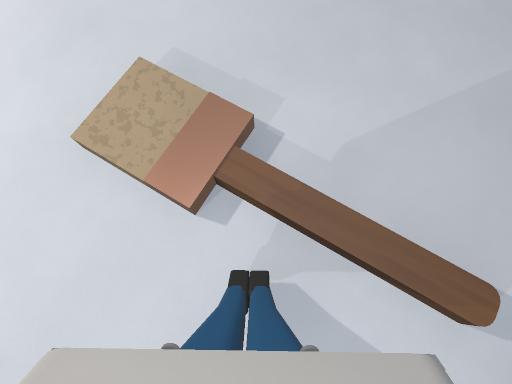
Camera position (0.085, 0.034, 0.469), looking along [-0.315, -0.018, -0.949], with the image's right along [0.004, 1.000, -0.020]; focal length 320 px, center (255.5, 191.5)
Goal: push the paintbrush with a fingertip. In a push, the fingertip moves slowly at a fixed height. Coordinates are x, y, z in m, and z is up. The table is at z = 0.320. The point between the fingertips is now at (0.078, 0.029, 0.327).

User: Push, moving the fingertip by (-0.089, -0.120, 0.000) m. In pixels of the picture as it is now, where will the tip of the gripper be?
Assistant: (20, 104)

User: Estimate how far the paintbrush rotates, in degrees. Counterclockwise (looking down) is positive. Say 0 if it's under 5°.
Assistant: 0

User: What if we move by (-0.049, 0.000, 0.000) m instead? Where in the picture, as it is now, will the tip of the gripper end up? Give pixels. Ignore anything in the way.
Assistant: (250, 173)

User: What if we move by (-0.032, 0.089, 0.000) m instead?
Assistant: (444, 206)
